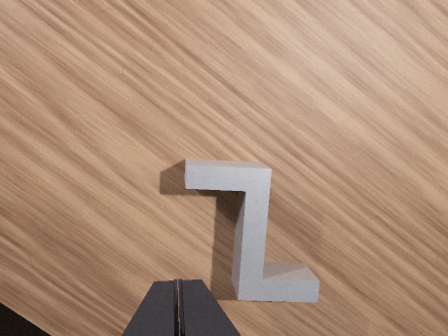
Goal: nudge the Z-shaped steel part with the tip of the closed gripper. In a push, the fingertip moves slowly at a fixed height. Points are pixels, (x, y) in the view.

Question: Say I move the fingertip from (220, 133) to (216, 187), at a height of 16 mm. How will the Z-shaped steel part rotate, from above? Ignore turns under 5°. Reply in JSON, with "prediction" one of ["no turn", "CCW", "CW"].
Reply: {"prediction": "CCW"}
